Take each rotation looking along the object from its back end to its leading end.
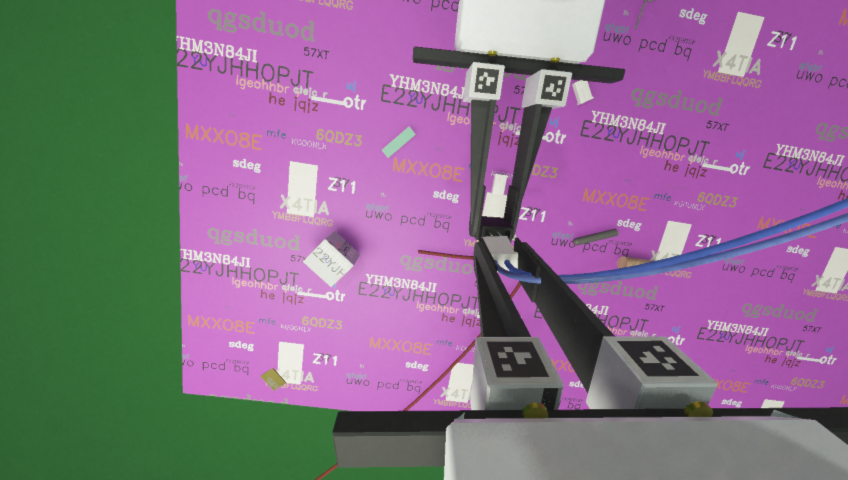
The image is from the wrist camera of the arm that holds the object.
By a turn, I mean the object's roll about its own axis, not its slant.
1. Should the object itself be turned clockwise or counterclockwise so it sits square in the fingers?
clockwise
